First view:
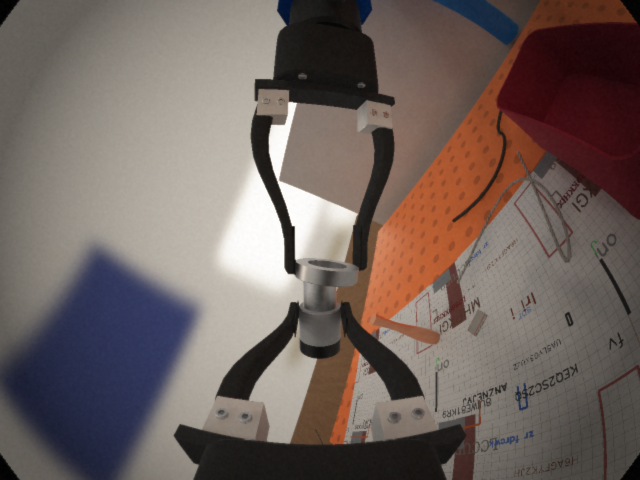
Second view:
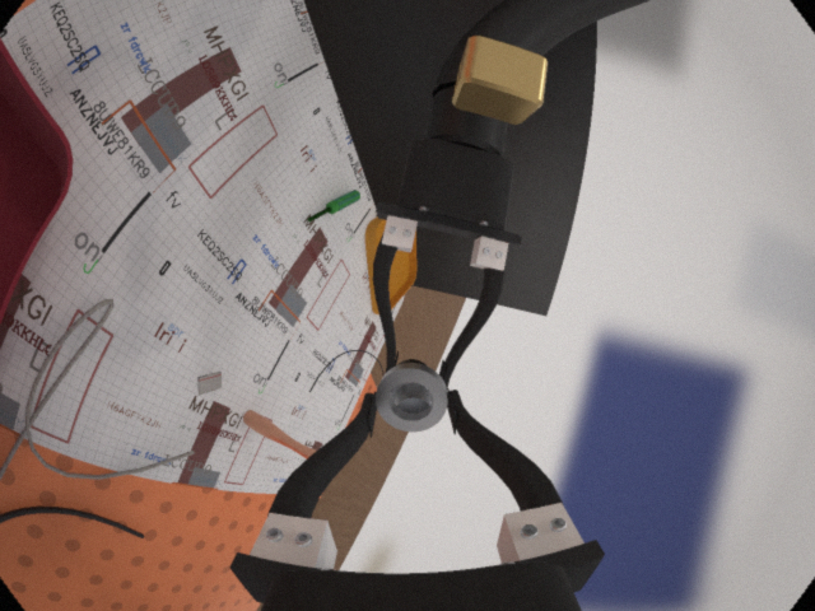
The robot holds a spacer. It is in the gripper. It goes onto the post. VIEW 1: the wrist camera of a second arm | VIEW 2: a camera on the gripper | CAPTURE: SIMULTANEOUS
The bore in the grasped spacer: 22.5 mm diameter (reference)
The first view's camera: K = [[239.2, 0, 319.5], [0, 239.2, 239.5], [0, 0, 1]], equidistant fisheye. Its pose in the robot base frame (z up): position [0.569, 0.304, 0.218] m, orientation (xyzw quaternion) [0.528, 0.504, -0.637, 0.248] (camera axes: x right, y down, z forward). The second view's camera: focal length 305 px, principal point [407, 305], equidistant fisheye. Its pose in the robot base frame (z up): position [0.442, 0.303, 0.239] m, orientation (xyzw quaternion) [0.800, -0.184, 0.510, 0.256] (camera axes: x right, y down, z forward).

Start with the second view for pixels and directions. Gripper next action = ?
Tilt the spacer's back end 6.8 degrees right, pivoting on its leading end. Move the spacer 13.7 mm farther from the camera. Then push it straight on.
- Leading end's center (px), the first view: [325, 277]
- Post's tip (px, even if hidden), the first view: [320, 276]
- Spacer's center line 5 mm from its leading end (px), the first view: [326, 269]
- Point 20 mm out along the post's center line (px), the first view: [320, 244]
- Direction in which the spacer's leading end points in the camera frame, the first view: [-0.12, 0.99, 0.07]
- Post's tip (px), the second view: [413, 414]
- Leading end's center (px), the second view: [412, 394]
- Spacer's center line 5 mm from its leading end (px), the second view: [411, 399]
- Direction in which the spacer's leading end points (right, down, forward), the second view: [0.12, -0.16, 0.98]
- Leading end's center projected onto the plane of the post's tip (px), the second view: [412, 392]
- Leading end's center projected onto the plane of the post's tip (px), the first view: [325, 281]
